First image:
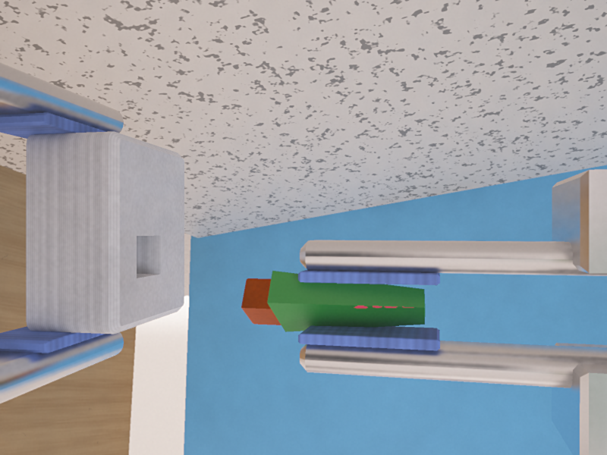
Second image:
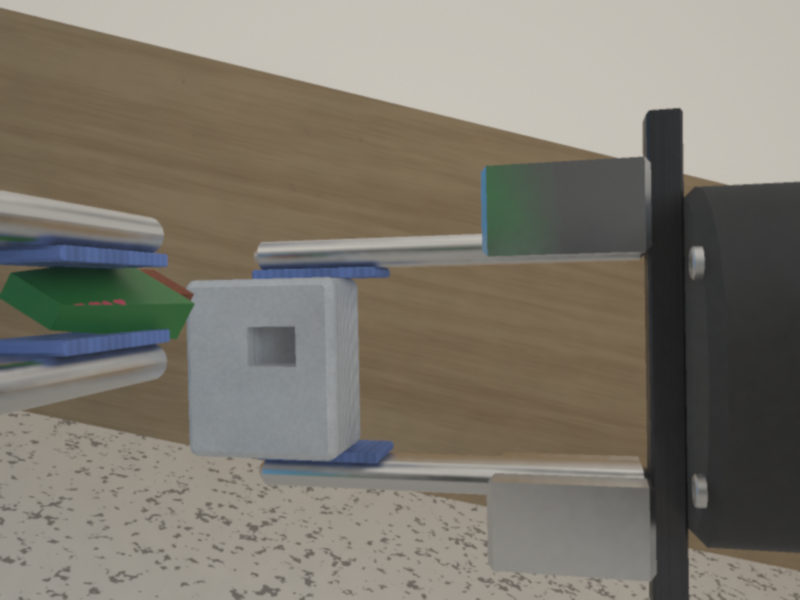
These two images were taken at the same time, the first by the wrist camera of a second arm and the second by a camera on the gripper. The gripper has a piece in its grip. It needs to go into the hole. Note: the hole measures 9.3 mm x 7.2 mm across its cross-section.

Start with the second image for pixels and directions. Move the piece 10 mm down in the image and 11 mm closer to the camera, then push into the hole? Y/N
No. Swing the piece's tail end 2.4 degrees farther from the camera, pivoting on its leading end. Turn it 30.3 degrees counterclockwise, as seen from its tail end. Then make that move, and guide it straight in.

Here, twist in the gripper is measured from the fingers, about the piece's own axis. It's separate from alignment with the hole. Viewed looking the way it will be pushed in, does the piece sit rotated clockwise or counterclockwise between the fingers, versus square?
clockwise
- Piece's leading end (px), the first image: (249, 301)
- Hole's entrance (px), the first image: (149, 255)
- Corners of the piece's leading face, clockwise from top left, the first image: (246, 279), (256, 296), (252, 323), (241, 307)
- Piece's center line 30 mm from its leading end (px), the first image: (406, 306)
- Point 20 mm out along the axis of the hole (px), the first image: (257, 256)
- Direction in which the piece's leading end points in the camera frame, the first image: [-0.97, 0.00, 0.23]
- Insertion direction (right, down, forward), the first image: [-0.98, 0.00, 0.19]
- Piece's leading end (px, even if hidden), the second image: (166, 297)
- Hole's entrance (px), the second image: (271, 346)
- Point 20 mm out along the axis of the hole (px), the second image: (219, 356)
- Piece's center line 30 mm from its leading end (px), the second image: (47, 300)
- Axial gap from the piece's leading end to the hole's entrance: 15 mm
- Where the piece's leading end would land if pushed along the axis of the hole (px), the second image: (211, 296)
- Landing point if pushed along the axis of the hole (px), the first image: (175, 299)

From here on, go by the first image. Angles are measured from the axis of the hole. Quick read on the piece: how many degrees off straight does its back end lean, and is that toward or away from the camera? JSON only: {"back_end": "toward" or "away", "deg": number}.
{"back_end": "toward", "deg": 2.4}

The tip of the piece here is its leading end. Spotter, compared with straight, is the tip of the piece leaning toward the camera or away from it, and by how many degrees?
Away from the camera, 2.4°
